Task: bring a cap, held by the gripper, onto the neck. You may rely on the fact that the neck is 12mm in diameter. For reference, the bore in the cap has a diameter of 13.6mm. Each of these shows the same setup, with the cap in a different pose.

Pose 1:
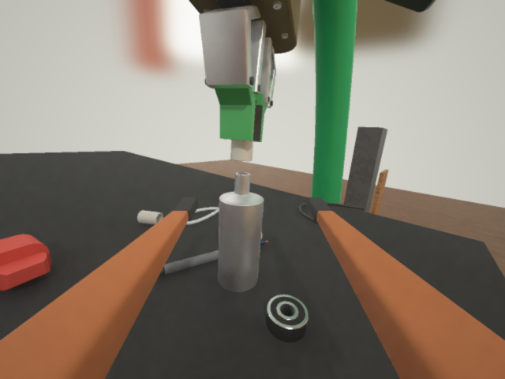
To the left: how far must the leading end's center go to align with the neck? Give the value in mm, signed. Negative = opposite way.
-1.7

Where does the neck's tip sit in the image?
(242, 173)

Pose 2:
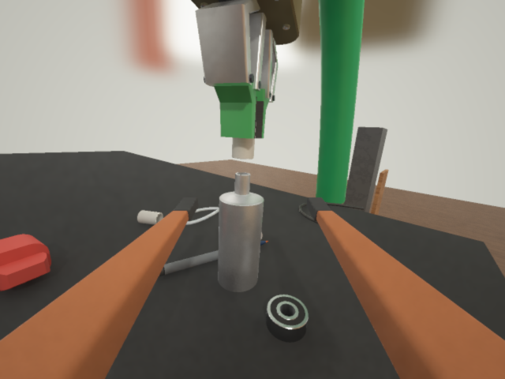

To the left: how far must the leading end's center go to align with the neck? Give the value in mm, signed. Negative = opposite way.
-0.7

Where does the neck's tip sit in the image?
(242, 173)
